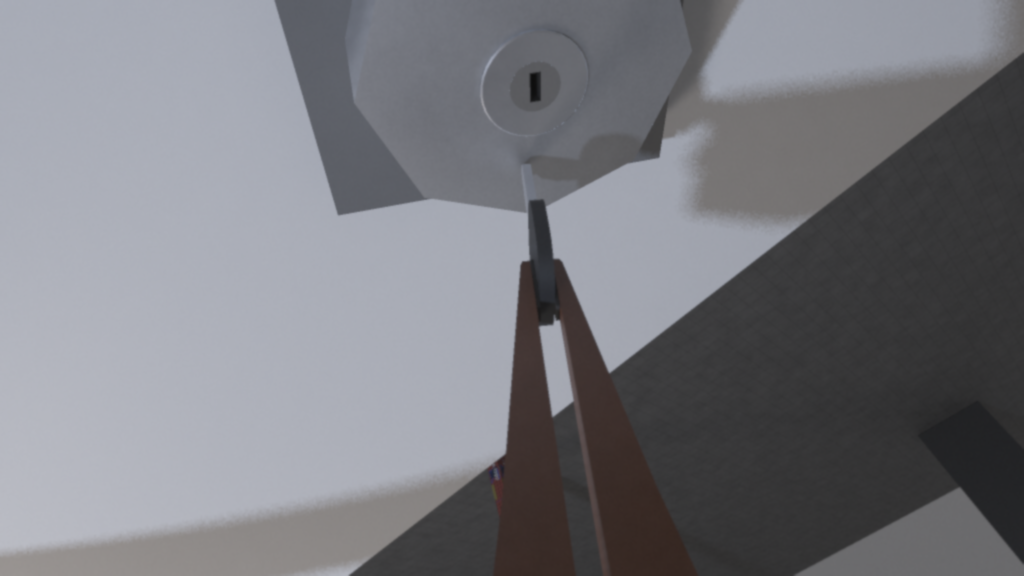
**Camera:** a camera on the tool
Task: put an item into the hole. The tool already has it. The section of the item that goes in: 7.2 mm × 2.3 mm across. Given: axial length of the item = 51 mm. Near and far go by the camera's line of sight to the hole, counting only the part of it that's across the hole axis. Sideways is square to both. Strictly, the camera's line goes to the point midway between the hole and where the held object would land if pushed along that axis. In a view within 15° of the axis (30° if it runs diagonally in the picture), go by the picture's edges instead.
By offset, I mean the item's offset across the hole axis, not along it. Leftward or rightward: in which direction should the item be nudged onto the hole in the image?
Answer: Rightward

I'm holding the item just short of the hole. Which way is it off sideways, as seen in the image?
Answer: Left.

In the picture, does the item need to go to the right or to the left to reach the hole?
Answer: It needs to go to the right.

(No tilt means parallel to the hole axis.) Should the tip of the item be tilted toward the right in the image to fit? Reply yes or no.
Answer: no

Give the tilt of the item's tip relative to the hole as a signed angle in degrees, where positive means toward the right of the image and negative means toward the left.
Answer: +9°

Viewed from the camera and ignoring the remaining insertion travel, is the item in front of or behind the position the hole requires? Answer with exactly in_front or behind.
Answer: behind

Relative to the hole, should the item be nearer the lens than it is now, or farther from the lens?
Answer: Nearer
